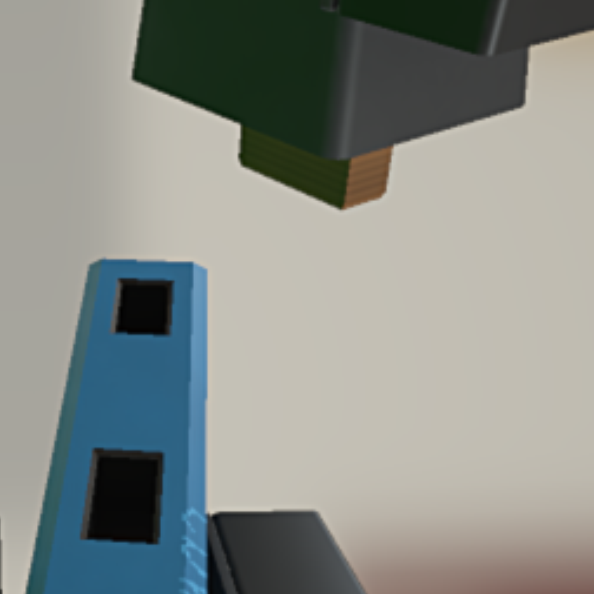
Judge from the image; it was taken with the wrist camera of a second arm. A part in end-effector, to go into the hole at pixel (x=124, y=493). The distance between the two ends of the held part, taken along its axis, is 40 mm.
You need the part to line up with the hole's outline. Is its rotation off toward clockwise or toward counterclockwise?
It's off toward counterclockwise.
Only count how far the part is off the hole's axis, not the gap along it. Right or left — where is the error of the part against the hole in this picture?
Right
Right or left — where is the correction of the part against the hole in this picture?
Left
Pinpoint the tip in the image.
(308, 181)
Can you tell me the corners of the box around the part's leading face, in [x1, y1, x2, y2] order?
[241, 155, 381, 210]
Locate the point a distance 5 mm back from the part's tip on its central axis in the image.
(317, 109)
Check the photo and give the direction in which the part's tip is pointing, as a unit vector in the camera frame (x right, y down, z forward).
[0.02, 0.84, 0.54]
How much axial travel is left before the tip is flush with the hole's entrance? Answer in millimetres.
27 mm
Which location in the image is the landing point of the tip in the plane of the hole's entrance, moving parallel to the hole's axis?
(270, 500)
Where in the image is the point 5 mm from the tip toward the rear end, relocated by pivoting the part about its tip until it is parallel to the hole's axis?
(317, 109)
